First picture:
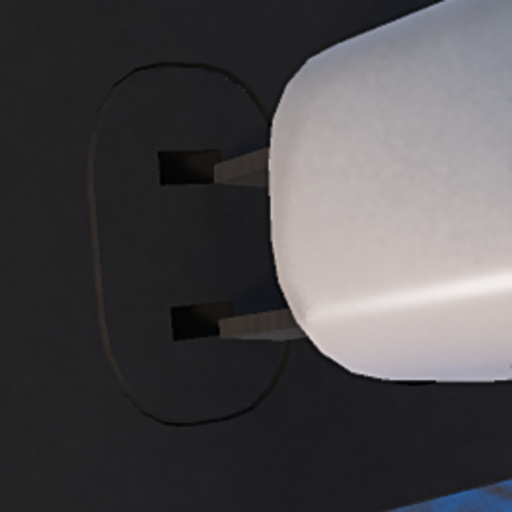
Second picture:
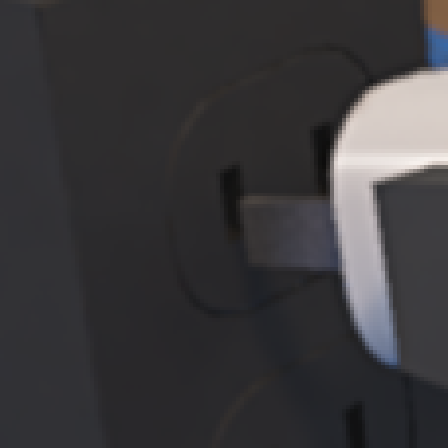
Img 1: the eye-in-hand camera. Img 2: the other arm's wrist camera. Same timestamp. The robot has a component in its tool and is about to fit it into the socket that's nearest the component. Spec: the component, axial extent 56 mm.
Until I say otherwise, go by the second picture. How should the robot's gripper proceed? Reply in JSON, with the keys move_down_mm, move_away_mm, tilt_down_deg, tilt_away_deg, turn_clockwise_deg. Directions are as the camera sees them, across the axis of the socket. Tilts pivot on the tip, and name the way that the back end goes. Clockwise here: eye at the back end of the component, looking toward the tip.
{"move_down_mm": -3.0, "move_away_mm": -0.4, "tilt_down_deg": 11, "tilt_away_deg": 1, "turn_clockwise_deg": -7}

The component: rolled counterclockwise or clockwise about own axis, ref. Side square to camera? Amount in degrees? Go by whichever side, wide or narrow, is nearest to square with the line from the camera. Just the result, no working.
14.3° counterclockwise

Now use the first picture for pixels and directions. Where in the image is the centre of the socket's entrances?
[197, 244]

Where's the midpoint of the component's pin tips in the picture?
[244, 253]

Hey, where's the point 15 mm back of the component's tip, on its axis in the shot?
[400, 218]

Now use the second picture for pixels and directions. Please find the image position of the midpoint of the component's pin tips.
[291, 216]

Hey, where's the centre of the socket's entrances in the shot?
[280, 181]

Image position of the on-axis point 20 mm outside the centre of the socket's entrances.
[430, 223]

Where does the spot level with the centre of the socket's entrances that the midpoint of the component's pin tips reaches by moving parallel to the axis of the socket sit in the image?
[274, 211]

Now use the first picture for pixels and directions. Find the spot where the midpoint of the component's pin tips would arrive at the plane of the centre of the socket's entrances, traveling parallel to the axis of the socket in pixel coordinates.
[220, 256]

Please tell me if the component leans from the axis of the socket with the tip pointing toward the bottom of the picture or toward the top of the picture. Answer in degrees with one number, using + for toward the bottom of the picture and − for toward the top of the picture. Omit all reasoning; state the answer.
4.7

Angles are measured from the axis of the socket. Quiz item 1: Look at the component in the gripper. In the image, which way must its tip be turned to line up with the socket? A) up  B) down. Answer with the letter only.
A
